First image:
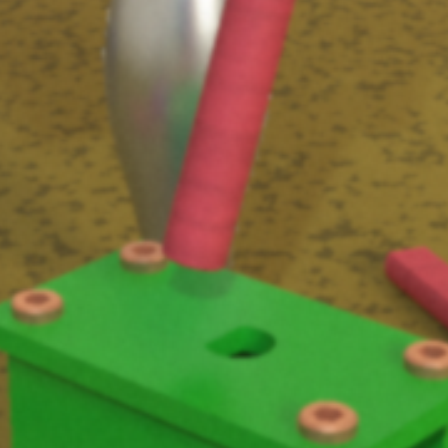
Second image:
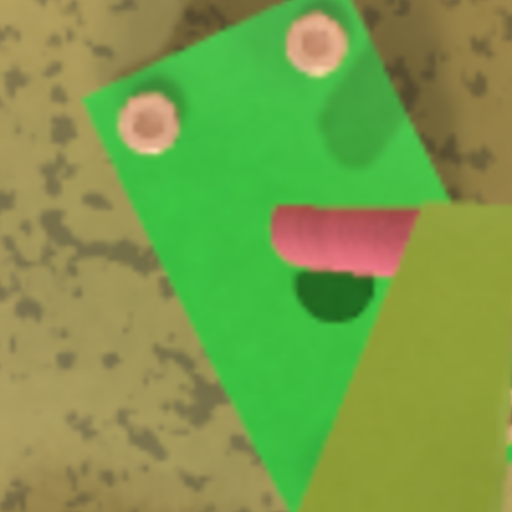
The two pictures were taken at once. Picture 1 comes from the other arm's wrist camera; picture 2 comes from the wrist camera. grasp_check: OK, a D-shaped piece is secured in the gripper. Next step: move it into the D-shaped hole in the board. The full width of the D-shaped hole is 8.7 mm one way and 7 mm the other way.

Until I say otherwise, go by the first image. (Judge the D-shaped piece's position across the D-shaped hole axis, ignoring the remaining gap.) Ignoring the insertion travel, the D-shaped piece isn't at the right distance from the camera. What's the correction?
Bring it closer to the camera.

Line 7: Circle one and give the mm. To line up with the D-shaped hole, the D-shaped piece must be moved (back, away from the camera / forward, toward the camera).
Forward, toward the camera, 4 mm

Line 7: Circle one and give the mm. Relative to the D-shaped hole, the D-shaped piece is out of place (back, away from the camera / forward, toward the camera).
Back, away from the camera, 4 mm

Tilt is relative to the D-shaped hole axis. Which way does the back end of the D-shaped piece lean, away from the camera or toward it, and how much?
Away from the camera, 8 degrees.

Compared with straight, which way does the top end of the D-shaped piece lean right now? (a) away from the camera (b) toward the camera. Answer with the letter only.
a

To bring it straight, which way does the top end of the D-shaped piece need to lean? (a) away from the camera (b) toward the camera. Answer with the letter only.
b

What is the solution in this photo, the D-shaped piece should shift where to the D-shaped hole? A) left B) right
B

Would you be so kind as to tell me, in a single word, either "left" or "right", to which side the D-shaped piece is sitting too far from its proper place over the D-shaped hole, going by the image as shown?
left

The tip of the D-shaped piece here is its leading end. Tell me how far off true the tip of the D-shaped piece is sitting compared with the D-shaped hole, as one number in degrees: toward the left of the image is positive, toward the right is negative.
14°

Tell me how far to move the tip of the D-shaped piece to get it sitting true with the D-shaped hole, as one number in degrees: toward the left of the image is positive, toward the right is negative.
-14°

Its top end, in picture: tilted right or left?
right
